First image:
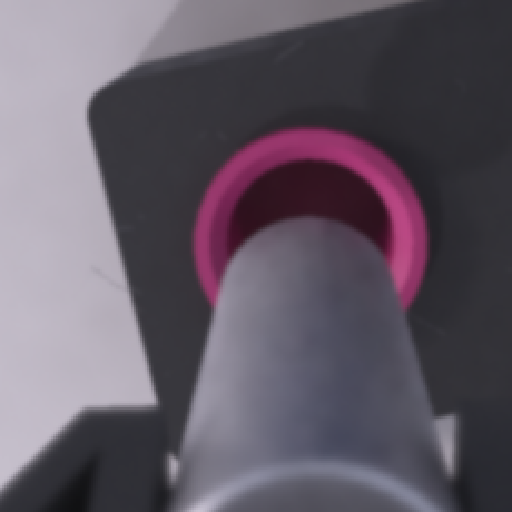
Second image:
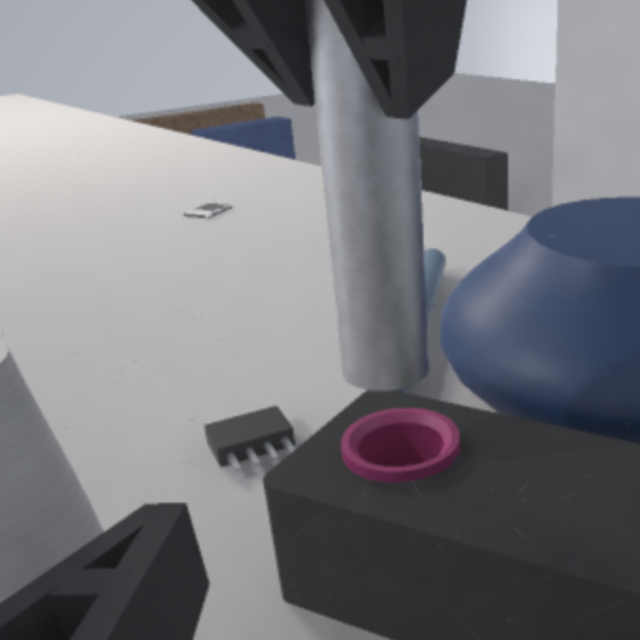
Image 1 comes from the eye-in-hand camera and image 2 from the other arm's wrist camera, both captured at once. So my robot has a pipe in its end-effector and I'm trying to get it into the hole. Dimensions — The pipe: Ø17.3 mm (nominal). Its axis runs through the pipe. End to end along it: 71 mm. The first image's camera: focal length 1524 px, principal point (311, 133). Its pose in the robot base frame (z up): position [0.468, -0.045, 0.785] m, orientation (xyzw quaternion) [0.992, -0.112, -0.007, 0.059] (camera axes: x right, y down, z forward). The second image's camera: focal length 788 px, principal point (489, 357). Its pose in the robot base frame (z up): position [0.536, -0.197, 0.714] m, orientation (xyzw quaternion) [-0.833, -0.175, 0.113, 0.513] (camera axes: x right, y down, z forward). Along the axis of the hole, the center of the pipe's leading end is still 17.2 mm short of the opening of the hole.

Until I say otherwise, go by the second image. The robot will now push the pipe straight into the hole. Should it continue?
Not yet. Shift the pipe 1.9 mm to the right and 1.7 mm further from the camera. Then slide it straight in.
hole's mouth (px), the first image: (310, 245)
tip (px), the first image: (308, 305)
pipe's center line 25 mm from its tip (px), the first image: (310, 378)
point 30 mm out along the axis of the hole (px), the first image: (310, 310)
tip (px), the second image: (386, 369)
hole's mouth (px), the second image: (400, 437)
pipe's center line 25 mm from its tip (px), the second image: (377, 250)
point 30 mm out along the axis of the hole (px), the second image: (391, 306)
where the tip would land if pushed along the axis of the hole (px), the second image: (391, 442)
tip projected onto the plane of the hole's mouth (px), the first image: (309, 268)
